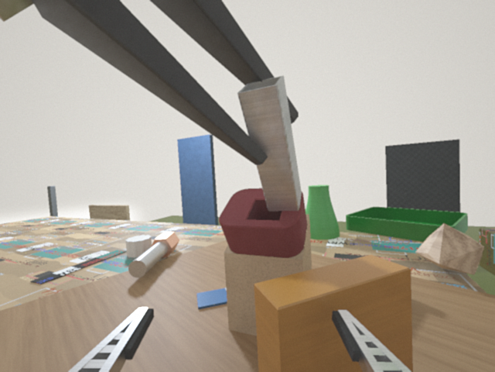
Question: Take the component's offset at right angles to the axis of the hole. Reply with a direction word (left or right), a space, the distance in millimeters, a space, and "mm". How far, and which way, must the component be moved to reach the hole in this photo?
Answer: left 13.1 mm
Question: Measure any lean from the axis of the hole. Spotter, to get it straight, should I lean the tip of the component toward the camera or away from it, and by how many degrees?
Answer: Toward the camera, 2°
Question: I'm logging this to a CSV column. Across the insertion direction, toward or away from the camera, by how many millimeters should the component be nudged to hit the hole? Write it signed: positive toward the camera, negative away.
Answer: 3.3
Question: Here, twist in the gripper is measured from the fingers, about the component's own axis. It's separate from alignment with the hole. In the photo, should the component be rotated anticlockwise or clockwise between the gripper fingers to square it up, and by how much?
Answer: It should be rotated 29° clockwise between the fingers.
